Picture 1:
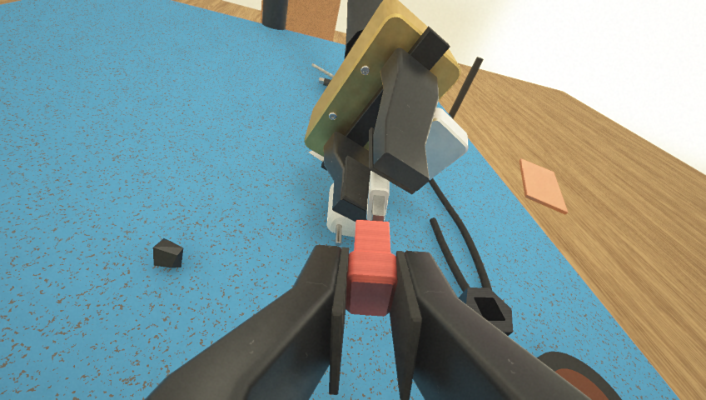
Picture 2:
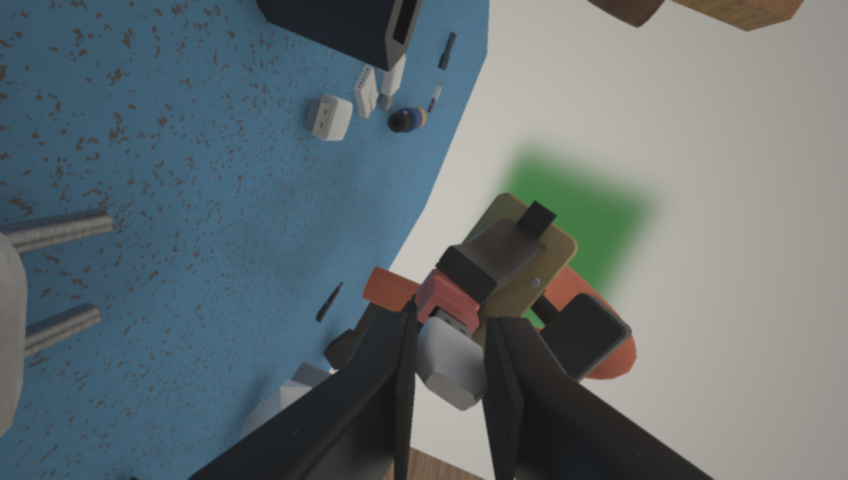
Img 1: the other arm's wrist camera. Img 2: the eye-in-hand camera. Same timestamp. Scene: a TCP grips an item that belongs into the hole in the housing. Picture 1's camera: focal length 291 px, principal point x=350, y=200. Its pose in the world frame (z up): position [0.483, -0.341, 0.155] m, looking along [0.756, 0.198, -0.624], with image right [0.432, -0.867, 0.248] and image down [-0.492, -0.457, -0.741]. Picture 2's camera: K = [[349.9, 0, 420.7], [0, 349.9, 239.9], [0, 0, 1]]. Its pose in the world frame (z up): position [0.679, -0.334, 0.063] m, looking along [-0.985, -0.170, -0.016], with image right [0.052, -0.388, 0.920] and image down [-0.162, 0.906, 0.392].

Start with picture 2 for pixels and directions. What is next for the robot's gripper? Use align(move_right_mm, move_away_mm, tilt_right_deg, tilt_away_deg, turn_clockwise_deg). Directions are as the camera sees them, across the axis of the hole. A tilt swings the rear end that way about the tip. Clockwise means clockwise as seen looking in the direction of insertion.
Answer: align(-1.3, 1.8, 2, 4, 1)

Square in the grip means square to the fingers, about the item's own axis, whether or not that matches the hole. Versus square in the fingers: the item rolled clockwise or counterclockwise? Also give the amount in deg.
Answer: clockwise, 32°
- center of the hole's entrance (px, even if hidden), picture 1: x=370, y=238
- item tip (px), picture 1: x=376, y=226
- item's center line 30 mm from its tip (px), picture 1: x=378, y=181
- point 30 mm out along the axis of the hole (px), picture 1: x=371, y=186
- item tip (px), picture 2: x=451, y=324
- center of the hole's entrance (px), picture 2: x=447, y=321
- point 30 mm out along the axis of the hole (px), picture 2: x=448, y=374
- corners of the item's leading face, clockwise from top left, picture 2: x=439, y=308, x=471, y=329, x=462, y=340, x=431, y=319
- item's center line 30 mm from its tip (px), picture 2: x=450, y=376
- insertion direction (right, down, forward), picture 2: [0.06, -0.23, 0.97]
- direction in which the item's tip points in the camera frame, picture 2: [0.10, -0.17, 0.98]
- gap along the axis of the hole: 6 mm
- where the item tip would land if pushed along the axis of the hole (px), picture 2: x=451, y=315
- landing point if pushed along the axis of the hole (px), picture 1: x=376, y=239
